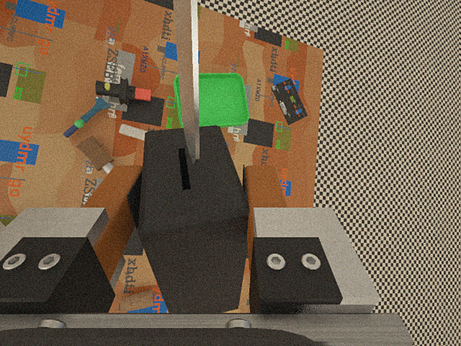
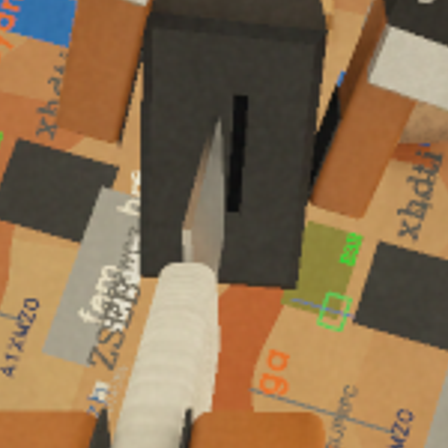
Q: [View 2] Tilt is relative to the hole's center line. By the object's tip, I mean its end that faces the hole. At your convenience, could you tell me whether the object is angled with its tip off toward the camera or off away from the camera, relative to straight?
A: Away
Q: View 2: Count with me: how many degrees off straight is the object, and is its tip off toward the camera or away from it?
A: 3 degrees, away from the camera.
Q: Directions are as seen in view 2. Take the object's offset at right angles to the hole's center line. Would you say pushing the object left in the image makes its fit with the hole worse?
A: Yes
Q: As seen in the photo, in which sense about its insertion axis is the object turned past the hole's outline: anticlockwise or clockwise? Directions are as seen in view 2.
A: anticlockwise
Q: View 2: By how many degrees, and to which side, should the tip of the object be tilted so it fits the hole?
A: 2° to the left
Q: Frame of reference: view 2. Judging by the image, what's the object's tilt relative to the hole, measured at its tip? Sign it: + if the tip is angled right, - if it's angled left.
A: 2°
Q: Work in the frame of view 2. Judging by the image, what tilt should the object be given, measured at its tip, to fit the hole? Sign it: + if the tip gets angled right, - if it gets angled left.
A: -2°
